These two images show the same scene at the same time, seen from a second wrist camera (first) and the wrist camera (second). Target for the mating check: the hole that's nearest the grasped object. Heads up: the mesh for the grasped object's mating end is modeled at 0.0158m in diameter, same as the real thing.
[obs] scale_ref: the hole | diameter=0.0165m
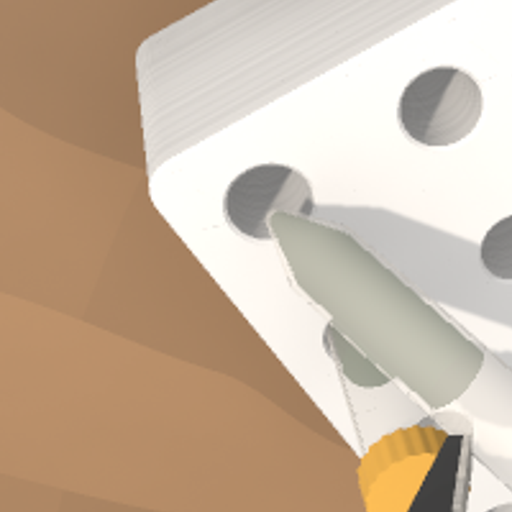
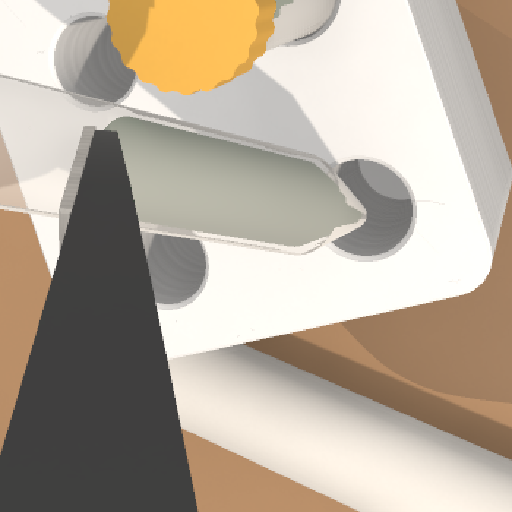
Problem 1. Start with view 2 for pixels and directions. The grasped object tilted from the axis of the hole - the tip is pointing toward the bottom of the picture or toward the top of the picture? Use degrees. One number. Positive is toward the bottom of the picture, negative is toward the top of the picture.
17.5

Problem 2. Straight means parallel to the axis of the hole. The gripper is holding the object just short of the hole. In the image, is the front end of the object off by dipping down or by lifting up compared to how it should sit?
down

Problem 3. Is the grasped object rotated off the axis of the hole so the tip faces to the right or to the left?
Right

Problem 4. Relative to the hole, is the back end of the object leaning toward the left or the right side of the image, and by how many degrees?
Toward the left side, 27.7 degrees
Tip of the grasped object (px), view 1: [273, 215]
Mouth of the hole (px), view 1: [271, 205]
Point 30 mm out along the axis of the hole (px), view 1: [293, 288]
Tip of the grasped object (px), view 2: [356, 215]
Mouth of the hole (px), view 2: [361, 209]
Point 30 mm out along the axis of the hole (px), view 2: [321, 262]
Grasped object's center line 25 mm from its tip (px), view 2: [252, 193]
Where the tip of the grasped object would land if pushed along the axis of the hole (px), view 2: [361, 209]
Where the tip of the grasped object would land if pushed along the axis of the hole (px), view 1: [271, 205]

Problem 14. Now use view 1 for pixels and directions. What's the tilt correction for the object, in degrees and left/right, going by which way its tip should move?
26.9° right

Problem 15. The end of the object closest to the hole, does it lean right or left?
It leans left.
